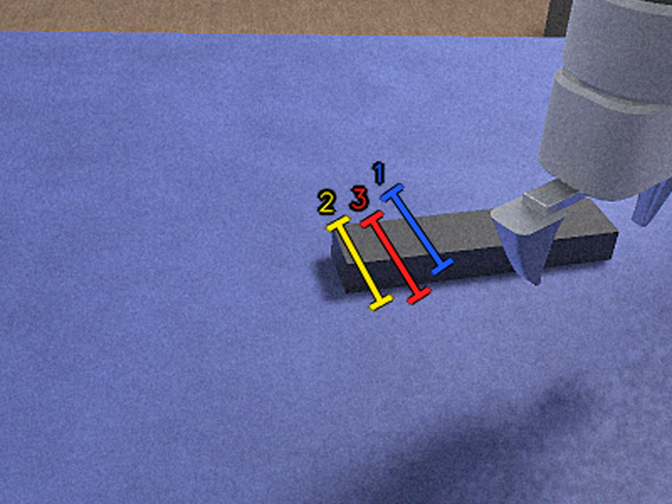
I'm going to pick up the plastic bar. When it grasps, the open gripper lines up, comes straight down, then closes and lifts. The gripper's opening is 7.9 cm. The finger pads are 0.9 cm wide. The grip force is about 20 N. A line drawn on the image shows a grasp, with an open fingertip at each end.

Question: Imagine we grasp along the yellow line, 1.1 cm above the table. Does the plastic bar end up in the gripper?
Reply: Yes.
